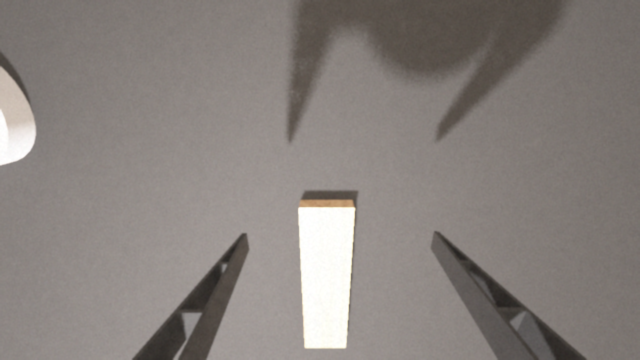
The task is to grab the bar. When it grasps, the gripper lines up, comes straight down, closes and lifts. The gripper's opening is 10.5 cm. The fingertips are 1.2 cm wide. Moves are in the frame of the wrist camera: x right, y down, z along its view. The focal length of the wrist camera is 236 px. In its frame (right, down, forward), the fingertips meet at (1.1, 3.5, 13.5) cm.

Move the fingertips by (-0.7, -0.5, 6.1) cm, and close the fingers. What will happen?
It's held firmly, and lifts cleanly.

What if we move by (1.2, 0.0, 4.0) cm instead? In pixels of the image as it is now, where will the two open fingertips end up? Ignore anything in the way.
(280, 227) and (422, 226)

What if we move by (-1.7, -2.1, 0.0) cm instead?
(218, 205) and (402, 203)

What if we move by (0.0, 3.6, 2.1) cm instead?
(257, 288) and (417, 287)

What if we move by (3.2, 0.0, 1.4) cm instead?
(305, 235) and (472, 234)
